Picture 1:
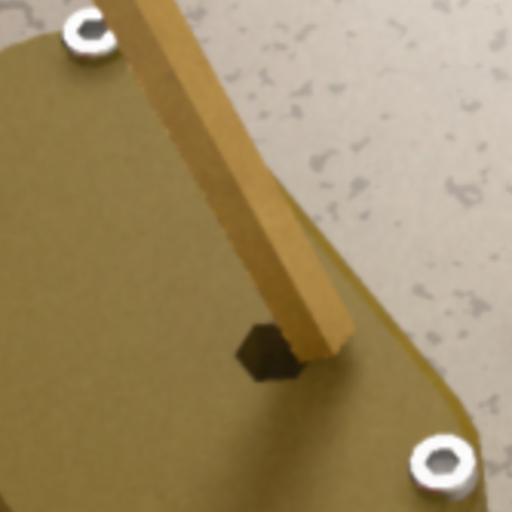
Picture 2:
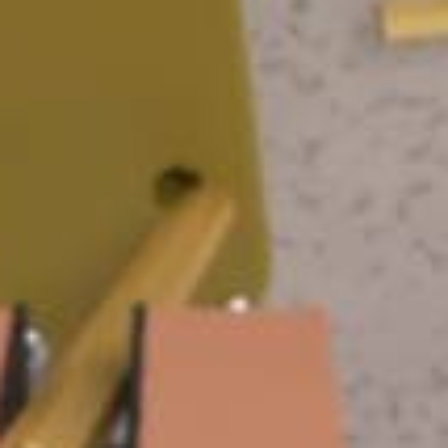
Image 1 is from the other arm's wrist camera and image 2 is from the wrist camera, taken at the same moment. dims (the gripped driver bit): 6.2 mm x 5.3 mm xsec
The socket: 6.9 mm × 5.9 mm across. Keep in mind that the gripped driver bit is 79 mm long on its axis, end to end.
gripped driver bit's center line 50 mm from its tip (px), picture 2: (120, 343)
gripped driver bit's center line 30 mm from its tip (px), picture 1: (167, 60)
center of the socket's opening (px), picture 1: (275, 351)
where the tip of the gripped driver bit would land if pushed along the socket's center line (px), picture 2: (209, 200)
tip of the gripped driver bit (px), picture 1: (324, 339)
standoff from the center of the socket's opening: 1 mm
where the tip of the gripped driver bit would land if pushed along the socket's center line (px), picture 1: (325, 346)
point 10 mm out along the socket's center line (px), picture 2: (179, 237)
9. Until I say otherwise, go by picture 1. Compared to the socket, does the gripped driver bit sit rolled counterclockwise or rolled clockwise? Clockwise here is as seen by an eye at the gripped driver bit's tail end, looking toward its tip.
clockwise
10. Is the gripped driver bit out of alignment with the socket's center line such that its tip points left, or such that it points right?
right
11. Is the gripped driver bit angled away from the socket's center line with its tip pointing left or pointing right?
right
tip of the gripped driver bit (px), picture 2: (210, 204)
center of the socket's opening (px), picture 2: (177, 189)
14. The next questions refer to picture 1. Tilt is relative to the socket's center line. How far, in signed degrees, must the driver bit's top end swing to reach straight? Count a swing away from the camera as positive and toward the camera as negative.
-15°
